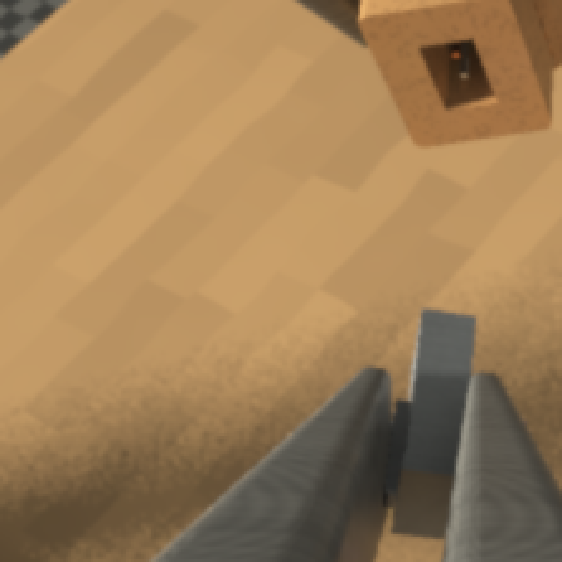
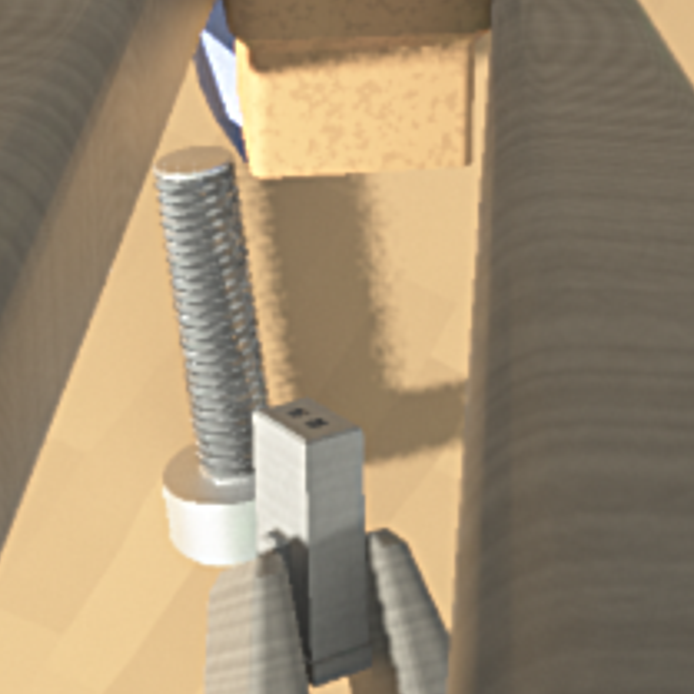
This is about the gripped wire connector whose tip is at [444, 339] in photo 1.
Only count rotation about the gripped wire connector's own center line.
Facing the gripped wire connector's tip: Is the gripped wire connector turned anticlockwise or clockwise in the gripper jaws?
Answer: anticlockwise
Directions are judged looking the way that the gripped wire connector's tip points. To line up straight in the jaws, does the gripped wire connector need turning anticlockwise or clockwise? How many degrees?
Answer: anticlockwise, 8°
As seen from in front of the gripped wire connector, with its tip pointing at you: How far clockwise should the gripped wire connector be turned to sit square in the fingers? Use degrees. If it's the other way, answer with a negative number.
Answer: 8
